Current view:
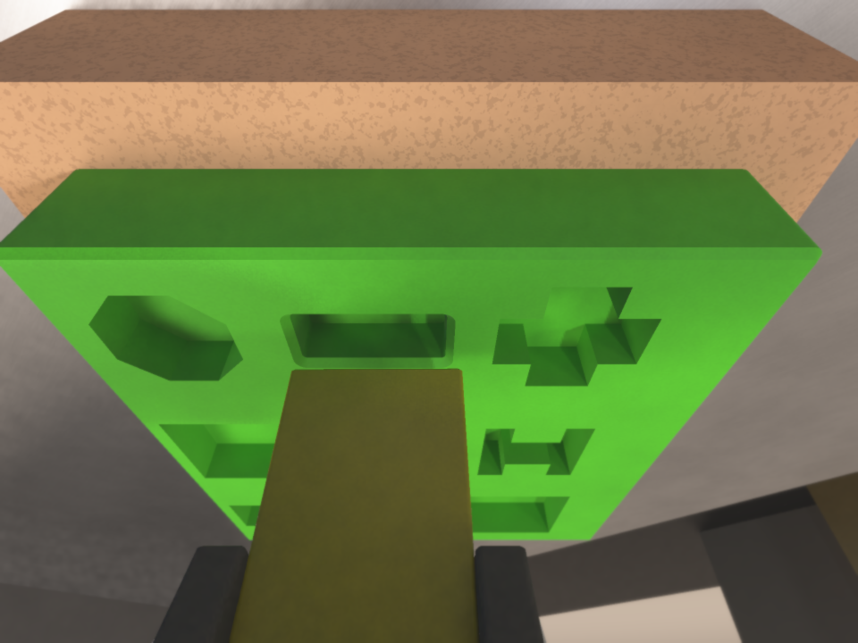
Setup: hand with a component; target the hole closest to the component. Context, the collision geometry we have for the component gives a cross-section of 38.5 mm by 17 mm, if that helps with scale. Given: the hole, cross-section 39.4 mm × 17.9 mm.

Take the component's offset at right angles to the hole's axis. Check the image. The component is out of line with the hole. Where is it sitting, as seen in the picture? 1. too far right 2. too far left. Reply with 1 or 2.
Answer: 1
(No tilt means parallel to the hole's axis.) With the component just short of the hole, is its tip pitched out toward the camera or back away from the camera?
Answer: Out toward the camera
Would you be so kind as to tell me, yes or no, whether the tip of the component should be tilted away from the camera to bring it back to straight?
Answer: Yes
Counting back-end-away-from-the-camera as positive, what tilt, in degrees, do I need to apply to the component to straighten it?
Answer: -1.8 degrees
